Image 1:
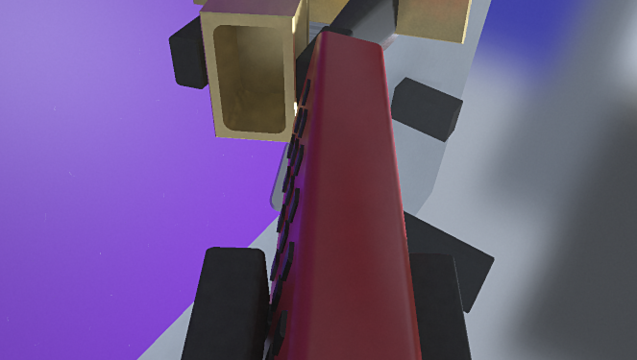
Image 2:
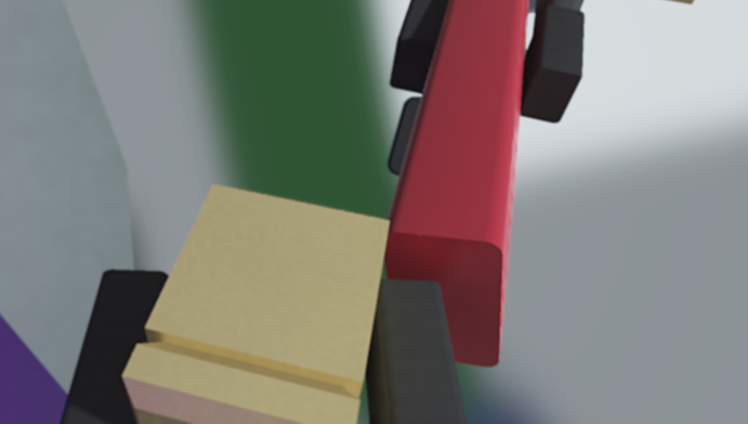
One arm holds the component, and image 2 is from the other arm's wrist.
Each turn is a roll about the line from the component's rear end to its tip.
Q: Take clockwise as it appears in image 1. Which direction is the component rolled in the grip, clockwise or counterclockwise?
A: clockwise
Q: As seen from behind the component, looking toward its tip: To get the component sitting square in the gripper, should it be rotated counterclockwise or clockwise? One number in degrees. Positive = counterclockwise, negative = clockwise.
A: 14
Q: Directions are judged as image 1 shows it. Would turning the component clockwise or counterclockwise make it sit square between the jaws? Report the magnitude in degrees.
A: counterclockwise, 14°
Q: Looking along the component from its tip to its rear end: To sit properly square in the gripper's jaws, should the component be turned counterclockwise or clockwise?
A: clockwise
